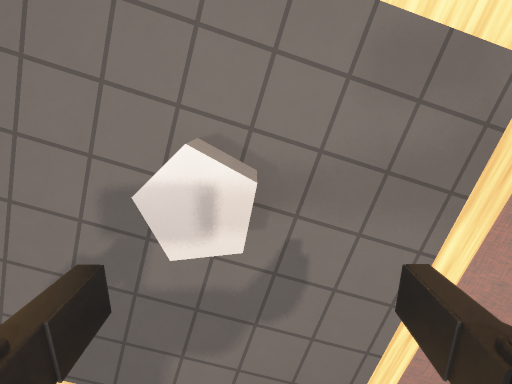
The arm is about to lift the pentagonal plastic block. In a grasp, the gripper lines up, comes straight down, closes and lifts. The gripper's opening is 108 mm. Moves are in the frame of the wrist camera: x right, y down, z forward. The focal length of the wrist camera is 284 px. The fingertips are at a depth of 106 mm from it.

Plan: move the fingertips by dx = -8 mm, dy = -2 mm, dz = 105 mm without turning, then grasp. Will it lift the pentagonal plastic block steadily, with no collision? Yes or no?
No

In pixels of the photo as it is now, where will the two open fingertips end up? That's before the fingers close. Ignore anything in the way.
(171, 237) and (316, 237)

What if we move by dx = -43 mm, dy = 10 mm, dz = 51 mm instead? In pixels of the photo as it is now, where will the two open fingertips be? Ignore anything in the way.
(79, 275) and (275, 275)
